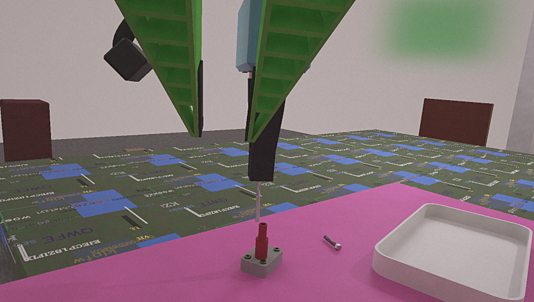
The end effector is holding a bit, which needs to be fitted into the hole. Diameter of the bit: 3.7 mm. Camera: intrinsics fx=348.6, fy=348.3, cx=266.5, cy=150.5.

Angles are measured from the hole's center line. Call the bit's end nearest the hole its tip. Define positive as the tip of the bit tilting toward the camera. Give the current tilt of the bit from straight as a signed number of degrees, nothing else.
7
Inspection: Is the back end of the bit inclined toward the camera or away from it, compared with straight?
The back end is inclined 7° away from the camera.
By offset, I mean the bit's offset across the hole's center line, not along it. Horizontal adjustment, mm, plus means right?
5.3 mm
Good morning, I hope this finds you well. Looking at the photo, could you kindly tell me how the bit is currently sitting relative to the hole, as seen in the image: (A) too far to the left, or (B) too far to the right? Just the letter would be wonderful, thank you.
A
